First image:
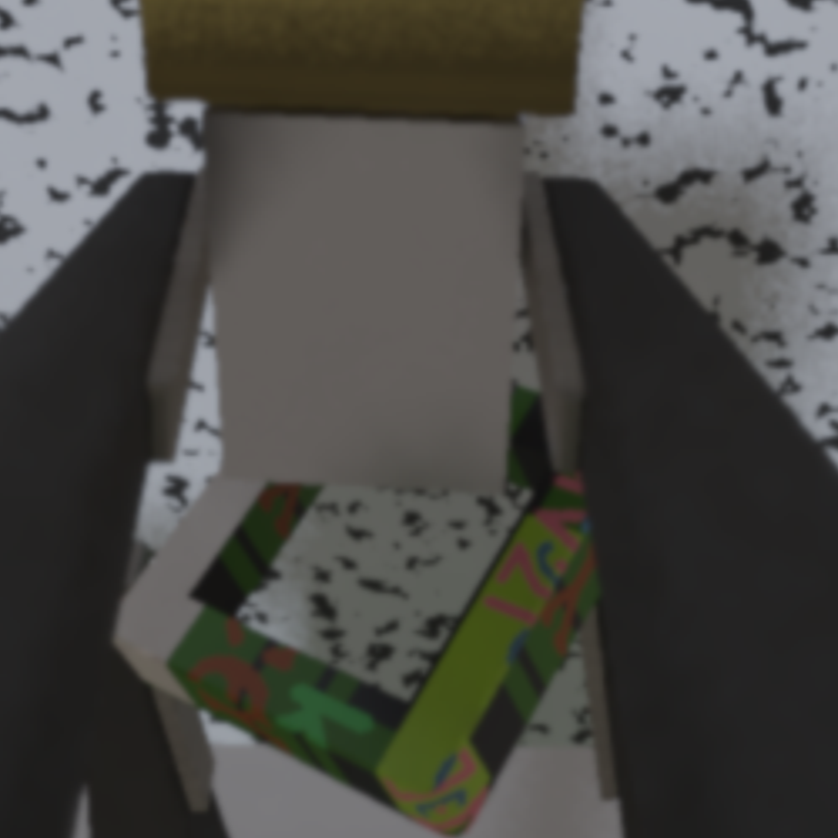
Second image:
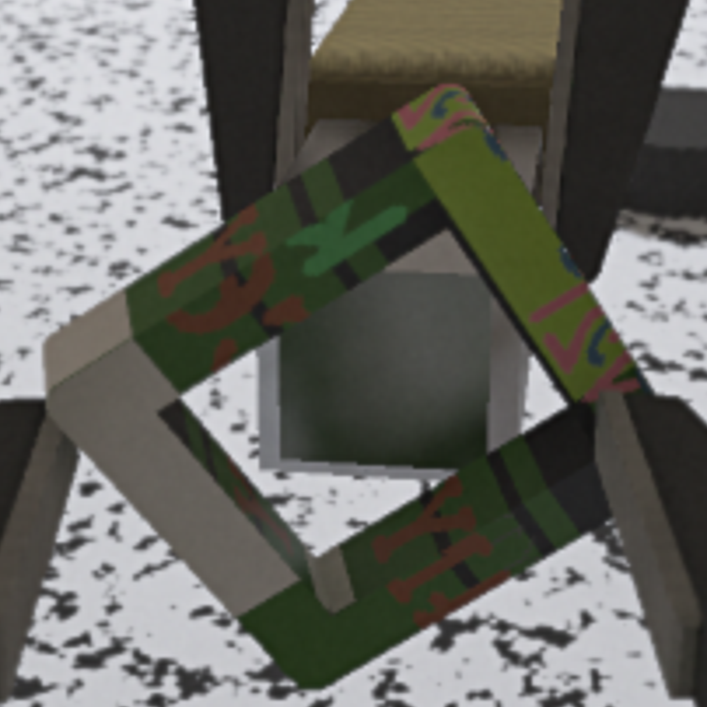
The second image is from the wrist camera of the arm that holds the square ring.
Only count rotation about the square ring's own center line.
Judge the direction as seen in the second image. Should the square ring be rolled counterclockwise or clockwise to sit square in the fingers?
Clockwise
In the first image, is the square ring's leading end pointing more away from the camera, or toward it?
Toward
